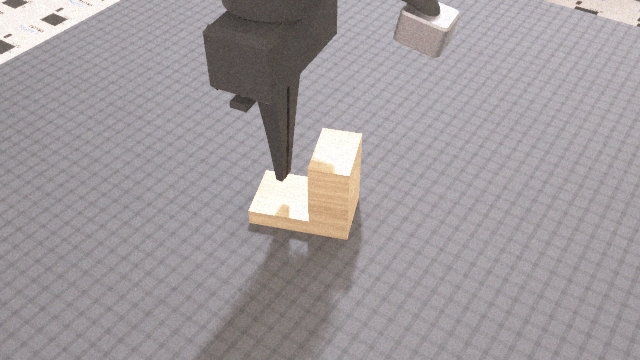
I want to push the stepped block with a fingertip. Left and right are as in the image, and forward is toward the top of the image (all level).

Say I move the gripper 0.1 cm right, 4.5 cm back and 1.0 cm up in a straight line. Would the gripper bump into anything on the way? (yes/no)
no
